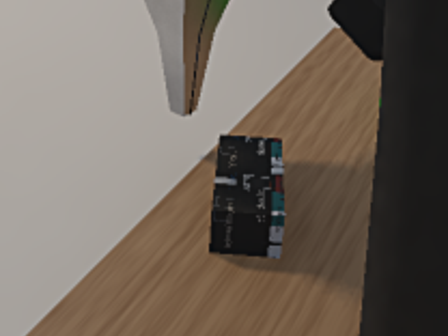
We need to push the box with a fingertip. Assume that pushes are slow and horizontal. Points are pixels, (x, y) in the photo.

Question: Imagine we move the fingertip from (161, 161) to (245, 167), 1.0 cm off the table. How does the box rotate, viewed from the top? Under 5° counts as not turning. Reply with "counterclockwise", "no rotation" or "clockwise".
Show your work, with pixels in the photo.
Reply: In the photo, it goes mostly right.
The center of mass is at (247, 191).
The push's line passes above the center of mass.
Pushing right, above the center of mass, turns it clockwise.
Answer: clockwise
